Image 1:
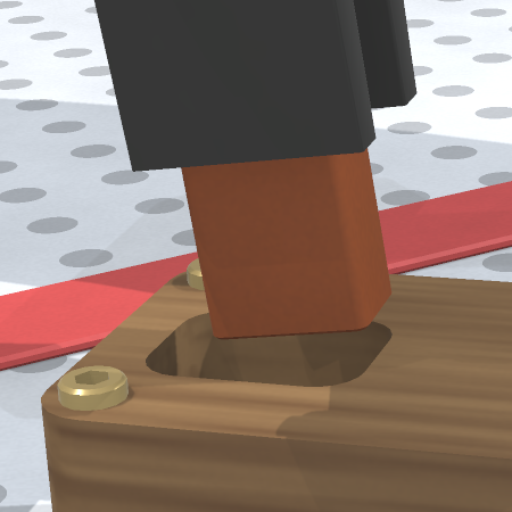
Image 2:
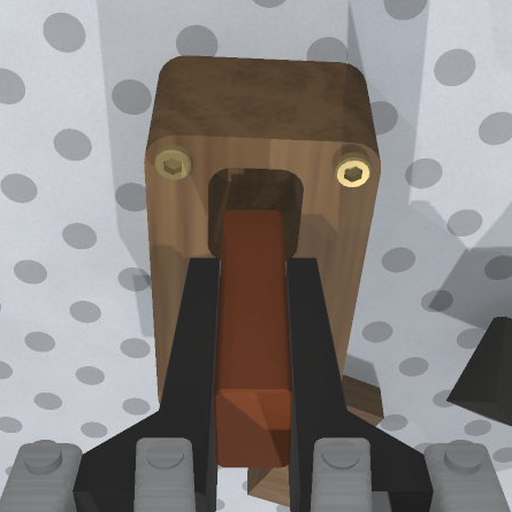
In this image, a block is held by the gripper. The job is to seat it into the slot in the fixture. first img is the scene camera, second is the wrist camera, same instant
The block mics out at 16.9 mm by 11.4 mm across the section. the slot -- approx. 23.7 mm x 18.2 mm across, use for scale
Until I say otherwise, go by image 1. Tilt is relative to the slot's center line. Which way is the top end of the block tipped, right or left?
It's tipped left.

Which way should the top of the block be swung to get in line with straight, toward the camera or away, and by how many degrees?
Toward the camera, 3°

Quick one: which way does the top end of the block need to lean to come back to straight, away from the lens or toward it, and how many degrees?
Toward the lens, 3°

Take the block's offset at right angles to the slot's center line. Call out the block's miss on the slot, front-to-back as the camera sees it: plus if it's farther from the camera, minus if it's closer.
-1.5 mm

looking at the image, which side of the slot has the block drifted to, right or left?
right

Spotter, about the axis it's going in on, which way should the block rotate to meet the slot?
Clockwise
